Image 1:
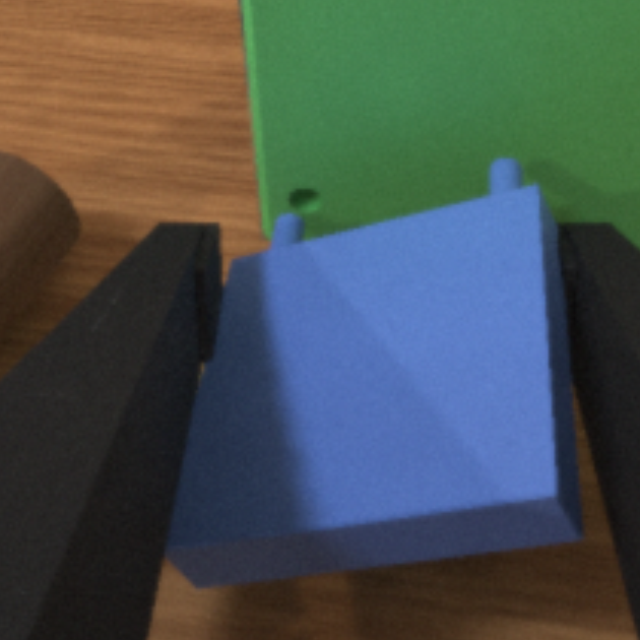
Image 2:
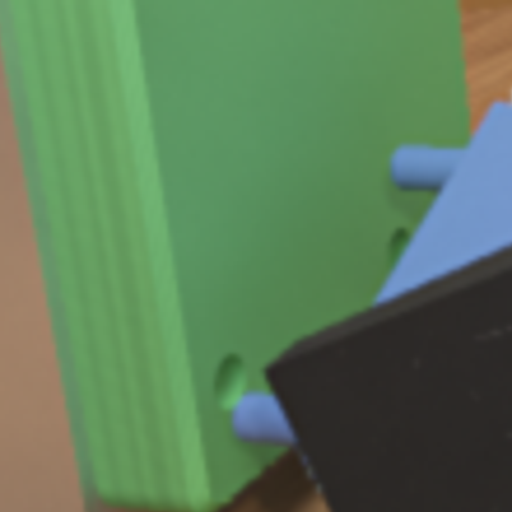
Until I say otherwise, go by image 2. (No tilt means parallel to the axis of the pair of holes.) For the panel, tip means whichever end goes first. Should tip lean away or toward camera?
toward
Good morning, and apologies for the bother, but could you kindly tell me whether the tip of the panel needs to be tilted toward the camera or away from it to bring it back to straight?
Toward
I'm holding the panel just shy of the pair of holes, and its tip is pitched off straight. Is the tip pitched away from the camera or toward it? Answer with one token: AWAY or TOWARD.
AWAY
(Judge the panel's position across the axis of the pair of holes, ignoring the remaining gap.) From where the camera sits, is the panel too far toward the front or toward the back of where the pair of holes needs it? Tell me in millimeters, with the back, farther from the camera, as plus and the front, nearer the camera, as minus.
-6.3 mm
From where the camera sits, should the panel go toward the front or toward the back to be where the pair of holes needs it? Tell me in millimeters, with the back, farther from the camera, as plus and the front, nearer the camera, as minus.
+6.3 mm
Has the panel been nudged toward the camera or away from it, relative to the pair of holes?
Toward it
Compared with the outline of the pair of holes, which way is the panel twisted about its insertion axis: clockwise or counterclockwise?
It's twisted counterclockwise.
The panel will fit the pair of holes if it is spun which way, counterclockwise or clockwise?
clockwise
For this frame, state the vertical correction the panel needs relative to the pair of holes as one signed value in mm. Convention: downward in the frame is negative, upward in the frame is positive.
-3.2 mm
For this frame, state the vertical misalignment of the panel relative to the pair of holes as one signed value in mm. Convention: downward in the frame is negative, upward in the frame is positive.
+3.2 mm
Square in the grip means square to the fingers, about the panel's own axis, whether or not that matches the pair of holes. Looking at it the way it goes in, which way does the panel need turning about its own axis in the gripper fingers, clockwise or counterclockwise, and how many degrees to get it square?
24.0° clockwise
